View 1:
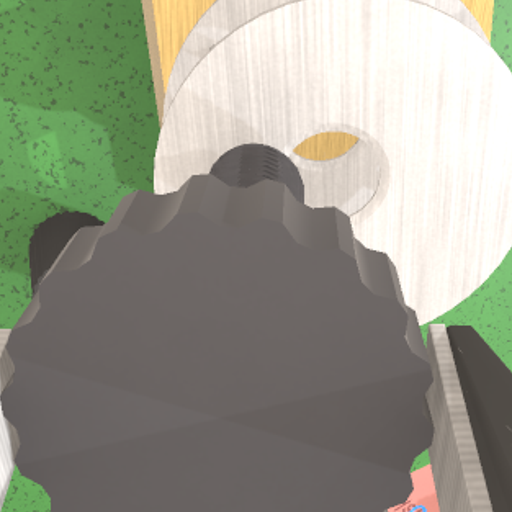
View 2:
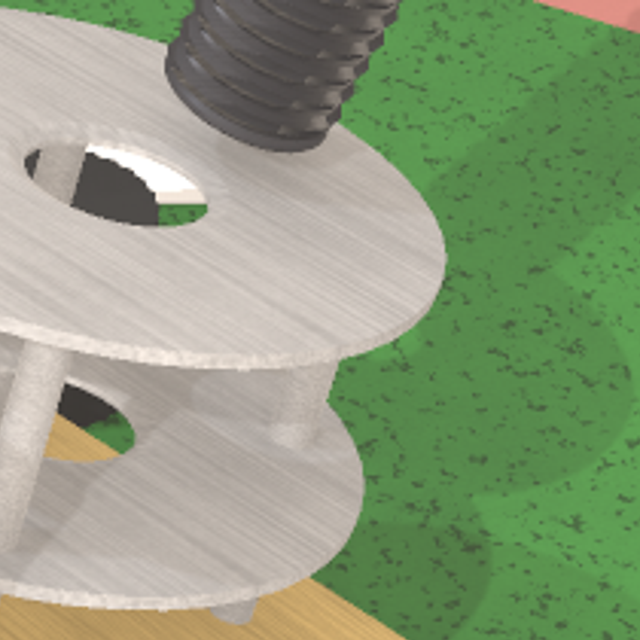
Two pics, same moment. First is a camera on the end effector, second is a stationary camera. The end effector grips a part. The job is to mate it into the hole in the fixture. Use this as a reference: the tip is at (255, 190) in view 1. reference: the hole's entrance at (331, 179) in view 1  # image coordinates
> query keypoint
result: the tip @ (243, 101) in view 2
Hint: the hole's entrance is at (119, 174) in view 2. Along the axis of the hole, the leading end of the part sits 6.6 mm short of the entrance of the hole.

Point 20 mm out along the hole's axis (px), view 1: (340, 228)
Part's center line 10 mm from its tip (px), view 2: (285, 24)
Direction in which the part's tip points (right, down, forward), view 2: [-0.33, 0.69, 0.64]
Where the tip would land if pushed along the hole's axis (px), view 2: (225, 156)
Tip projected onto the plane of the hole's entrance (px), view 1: (254, 175)
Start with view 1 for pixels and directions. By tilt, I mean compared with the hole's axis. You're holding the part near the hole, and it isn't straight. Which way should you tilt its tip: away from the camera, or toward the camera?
toward
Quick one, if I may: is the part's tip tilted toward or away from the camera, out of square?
Away
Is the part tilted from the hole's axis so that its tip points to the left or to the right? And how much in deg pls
Right, 2.1 degrees
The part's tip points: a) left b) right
b
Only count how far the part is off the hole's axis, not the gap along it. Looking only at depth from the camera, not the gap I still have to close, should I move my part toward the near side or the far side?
Toward the far side.
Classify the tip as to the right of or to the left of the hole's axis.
Left
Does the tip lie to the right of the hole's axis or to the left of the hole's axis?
Left
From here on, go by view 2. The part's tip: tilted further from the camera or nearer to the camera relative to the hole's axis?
Further
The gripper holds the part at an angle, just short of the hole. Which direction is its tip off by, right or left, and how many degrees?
Left, 10.7 degrees
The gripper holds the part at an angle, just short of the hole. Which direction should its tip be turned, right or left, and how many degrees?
Right, 10.7 degrees
